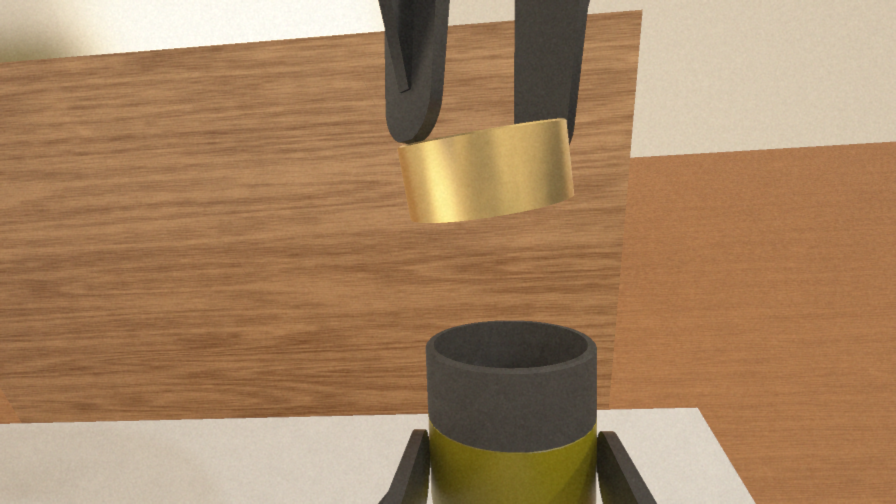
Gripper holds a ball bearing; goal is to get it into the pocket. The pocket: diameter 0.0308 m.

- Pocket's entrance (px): (509, 341)
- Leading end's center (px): (490, 205)
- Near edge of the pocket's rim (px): (511, 368)
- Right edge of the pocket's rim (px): (586, 340)
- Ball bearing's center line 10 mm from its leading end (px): (482, 151)
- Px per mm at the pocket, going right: 5.0

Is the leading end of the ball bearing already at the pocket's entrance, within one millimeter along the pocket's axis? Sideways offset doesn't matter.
No
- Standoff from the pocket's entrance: 27 mm
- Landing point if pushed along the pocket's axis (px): (493, 348)
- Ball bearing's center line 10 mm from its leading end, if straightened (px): (489, 151)

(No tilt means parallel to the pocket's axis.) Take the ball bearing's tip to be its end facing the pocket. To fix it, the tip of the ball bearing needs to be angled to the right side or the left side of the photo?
It needs to be angled to the left side.

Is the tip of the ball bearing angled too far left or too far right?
Too far right

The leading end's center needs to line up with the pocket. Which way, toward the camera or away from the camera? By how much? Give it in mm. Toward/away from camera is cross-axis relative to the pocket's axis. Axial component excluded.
Away, 4 mm

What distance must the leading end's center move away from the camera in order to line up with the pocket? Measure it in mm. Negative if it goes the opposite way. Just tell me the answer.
4

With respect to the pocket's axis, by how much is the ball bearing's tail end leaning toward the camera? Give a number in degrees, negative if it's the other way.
7

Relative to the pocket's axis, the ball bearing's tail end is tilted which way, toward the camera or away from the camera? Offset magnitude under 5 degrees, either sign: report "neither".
Toward
